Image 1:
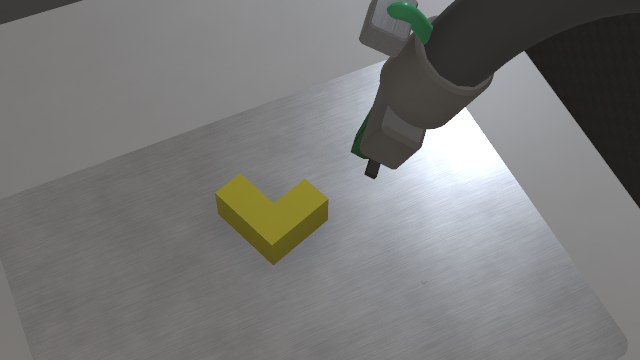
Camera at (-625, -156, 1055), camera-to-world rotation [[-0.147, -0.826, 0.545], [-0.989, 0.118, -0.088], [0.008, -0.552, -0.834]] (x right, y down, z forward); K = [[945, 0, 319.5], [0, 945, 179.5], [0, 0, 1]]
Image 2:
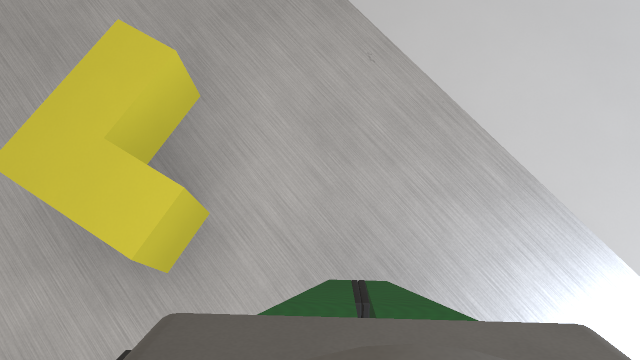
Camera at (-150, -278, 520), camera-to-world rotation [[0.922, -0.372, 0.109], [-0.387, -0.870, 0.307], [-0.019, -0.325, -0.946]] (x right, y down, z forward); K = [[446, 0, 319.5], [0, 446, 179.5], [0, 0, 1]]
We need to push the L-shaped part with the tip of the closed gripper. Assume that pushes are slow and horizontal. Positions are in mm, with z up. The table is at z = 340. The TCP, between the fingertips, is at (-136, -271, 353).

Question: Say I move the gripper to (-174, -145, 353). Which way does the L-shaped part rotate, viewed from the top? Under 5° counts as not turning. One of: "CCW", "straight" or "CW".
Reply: CCW
